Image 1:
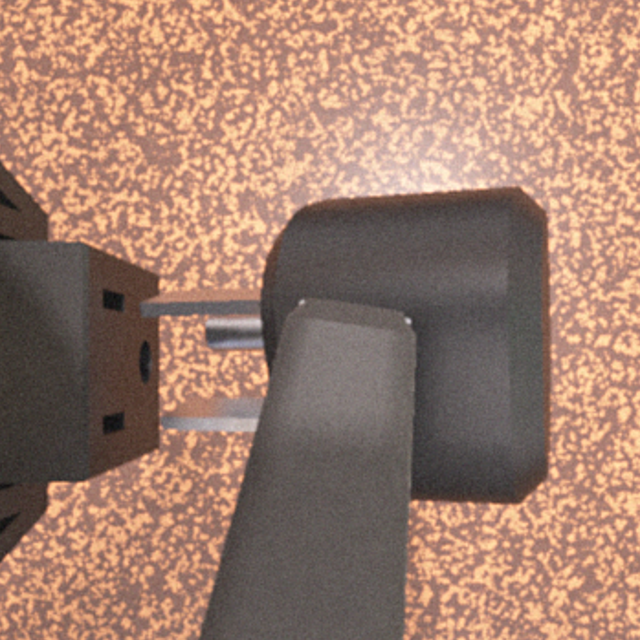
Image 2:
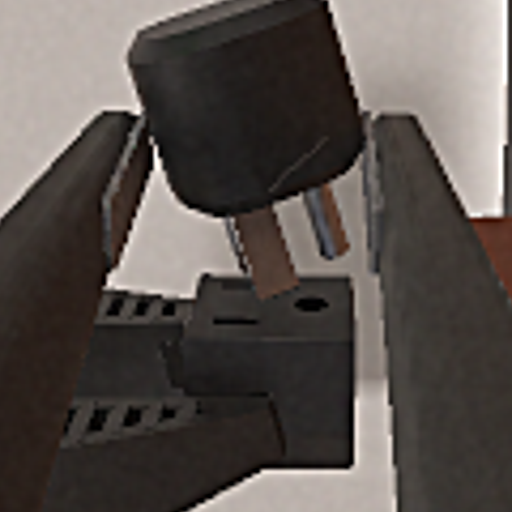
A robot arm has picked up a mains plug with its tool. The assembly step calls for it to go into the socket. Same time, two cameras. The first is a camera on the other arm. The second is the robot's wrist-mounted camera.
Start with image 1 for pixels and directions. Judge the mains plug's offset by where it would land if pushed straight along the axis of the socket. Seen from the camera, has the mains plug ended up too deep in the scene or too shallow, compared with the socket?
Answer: Too deep

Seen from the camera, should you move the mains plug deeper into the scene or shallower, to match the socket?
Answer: Shallower

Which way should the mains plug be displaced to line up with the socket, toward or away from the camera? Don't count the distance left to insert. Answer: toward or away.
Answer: toward

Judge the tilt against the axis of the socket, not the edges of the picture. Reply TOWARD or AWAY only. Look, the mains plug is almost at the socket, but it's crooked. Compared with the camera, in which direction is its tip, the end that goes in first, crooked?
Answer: AWAY

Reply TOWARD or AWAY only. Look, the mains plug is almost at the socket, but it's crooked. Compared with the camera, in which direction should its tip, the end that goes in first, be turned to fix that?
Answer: TOWARD

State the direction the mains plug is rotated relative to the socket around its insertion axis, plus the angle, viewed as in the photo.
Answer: counterclockwise, 17°

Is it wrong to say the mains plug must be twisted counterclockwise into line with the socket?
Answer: Yes

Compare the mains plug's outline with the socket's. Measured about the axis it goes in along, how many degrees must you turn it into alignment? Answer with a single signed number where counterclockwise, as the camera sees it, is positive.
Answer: -17 degrees

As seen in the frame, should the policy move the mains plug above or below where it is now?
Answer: Below
